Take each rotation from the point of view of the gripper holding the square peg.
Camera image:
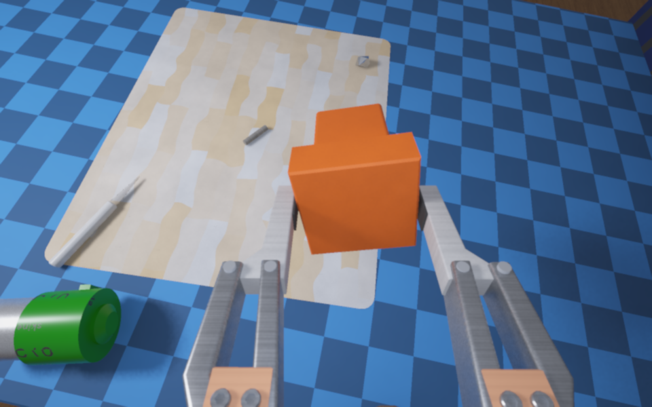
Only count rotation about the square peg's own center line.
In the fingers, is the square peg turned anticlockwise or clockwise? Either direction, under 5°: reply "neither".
Anticlockwise
